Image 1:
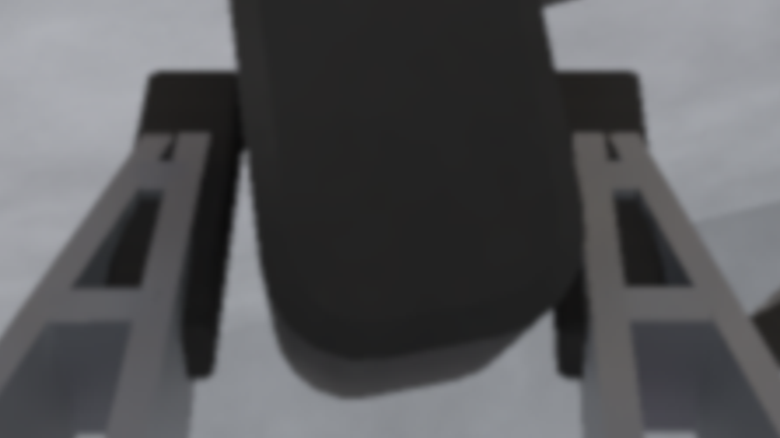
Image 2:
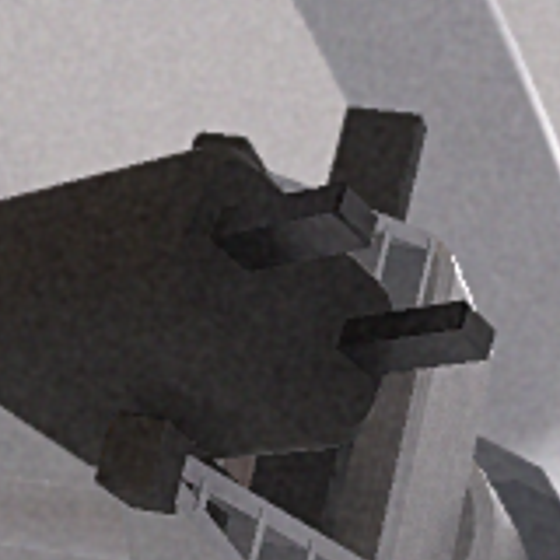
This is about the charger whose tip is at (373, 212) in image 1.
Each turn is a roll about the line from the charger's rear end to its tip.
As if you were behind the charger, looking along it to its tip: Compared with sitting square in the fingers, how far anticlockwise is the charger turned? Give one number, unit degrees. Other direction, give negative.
10
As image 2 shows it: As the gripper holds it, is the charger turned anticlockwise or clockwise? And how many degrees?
clockwise, 10 degrees
